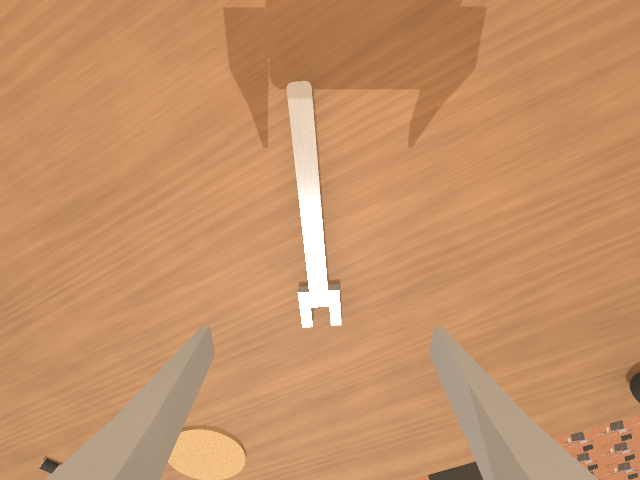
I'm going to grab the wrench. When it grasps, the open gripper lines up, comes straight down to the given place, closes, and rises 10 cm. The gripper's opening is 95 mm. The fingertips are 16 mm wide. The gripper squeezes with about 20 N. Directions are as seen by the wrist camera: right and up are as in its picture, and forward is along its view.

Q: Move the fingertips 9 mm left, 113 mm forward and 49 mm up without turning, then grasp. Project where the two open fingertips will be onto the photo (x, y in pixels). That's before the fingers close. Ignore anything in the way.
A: (253, 232) and (366, 233)

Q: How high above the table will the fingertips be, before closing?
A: 6 mm

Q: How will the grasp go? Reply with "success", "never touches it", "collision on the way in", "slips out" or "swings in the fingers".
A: success

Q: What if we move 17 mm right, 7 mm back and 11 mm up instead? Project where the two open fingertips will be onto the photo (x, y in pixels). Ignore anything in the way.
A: (247, 318) and (480, 318)

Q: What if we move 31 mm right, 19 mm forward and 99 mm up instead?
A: (288, 128) and (478, 128)
